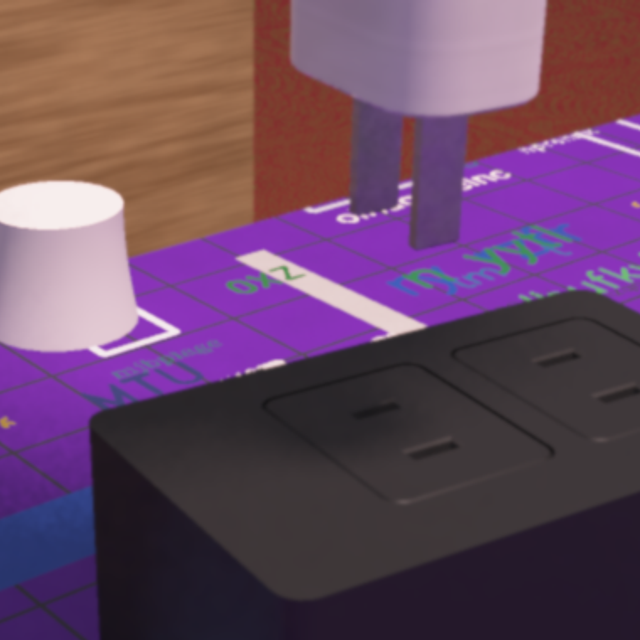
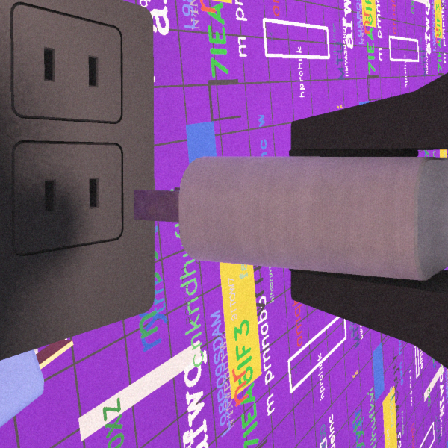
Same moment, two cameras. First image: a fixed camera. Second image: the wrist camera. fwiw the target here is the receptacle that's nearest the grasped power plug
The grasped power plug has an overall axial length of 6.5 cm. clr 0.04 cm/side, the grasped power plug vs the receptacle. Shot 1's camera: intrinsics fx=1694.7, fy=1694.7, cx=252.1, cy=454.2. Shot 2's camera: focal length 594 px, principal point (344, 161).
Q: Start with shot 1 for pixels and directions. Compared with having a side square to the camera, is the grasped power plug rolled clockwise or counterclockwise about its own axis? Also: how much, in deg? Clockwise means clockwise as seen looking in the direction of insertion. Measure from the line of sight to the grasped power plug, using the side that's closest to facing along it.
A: Counterclockwise, 36°
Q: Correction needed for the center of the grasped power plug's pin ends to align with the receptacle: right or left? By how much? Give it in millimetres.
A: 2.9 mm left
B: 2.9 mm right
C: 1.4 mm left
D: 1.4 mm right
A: D
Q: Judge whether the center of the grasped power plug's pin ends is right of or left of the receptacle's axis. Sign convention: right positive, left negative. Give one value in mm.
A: -1.4
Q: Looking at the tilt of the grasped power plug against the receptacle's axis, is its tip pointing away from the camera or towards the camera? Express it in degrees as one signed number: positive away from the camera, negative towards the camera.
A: 1
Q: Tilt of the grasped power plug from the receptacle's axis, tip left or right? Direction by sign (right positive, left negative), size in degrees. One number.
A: 0
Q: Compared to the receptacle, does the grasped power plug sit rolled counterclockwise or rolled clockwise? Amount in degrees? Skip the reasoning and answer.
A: Clockwise, 1°
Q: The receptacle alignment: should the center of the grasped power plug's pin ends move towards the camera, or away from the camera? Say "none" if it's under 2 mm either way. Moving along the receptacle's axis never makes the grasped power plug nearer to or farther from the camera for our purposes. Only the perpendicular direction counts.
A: none
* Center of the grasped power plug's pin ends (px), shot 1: (402, 228)
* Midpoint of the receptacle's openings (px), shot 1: (404, 427)
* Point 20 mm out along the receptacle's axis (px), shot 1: (411, 282)
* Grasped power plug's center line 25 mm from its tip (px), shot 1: (413, 21)
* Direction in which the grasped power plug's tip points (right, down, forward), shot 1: [-0.01, 0.87, 0.49]
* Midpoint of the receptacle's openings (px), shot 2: (73, 194)
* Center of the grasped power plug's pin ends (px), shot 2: (156, 202)
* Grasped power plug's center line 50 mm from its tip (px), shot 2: (363, 211)
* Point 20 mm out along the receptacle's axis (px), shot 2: (135, 196)
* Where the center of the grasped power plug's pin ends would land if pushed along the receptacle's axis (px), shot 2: (69, 199)
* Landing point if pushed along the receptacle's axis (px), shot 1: (393, 426)
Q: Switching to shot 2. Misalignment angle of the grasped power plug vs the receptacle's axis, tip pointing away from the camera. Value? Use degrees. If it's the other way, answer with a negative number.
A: -1
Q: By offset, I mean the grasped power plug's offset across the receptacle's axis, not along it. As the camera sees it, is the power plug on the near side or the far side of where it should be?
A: the near side
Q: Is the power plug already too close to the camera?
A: Yes
